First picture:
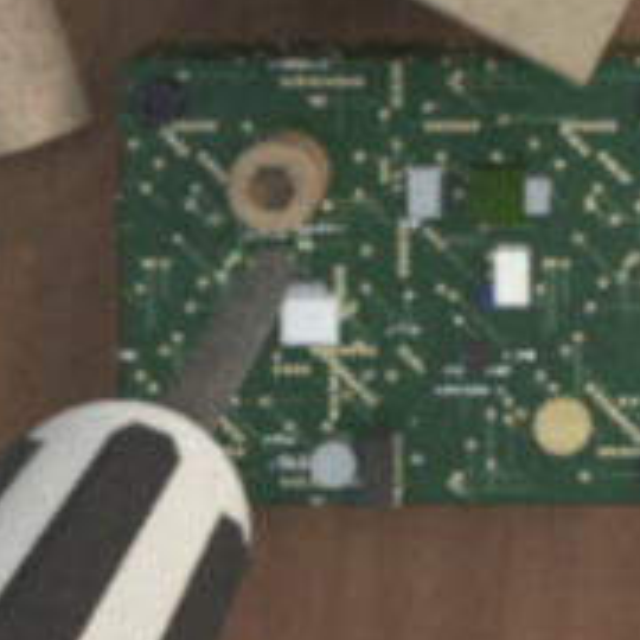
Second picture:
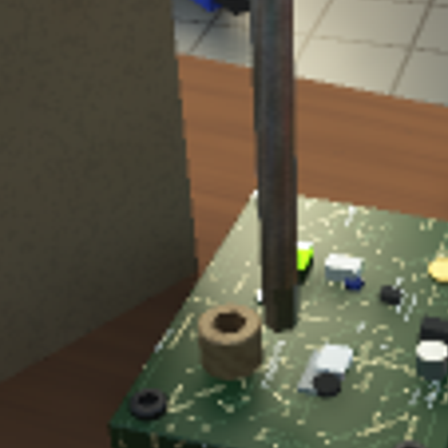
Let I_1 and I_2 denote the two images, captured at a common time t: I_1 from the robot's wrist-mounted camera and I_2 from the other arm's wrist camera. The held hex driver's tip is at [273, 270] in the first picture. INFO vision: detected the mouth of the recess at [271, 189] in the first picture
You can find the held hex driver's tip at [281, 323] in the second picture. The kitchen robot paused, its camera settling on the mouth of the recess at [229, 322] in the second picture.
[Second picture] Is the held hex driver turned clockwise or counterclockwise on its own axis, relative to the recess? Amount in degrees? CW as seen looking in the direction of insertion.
0°
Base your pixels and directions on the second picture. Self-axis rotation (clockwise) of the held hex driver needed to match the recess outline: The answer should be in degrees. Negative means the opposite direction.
0
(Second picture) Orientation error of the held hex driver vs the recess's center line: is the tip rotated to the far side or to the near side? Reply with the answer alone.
near side
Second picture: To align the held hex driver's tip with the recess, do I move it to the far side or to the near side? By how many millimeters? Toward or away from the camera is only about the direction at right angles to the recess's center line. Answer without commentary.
far side, 3.2 mm
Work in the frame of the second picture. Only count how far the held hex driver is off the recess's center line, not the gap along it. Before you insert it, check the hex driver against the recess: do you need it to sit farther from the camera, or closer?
Farther
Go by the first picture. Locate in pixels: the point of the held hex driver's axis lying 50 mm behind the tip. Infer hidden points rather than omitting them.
[192, 405]
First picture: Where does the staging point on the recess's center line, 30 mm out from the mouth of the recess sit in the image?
[218, 251]
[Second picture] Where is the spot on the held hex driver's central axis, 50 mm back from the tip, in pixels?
[273, 68]
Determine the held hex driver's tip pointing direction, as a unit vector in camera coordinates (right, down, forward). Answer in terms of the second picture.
[-0.03, 0.79, 0.61]
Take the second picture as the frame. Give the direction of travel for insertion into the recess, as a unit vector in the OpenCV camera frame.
[-0.03, 0.77, 0.64]
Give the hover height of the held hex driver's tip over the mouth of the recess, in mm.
1.7 mm
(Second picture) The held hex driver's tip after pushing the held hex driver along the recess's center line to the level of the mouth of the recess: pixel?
[281, 330]
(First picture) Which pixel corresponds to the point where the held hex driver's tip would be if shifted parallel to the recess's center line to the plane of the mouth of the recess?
[275, 267]
